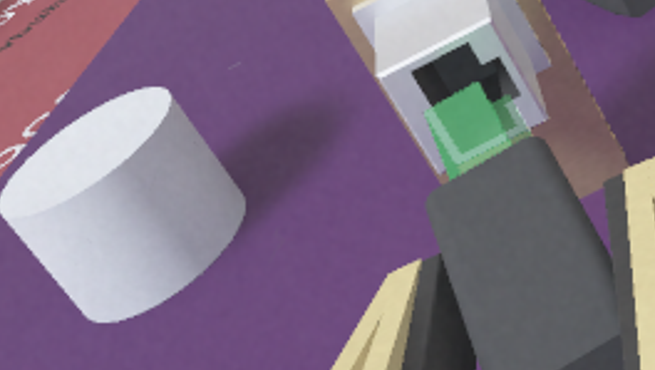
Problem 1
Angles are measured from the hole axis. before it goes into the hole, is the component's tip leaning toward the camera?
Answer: yes
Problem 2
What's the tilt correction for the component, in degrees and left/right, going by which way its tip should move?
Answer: 7° right
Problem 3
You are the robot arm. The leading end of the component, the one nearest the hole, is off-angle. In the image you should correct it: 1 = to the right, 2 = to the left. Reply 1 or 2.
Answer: 1
